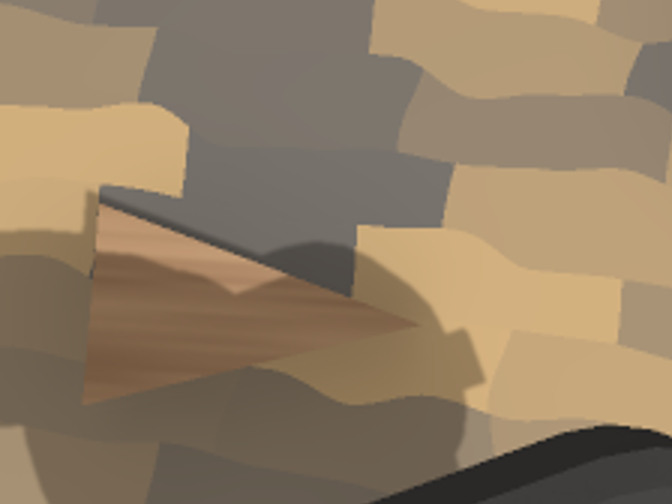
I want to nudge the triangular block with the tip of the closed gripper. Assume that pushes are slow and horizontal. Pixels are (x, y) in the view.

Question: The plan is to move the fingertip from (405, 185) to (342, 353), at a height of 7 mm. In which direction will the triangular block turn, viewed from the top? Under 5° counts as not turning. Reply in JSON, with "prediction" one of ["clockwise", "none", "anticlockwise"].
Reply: {"prediction": "clockwise"}
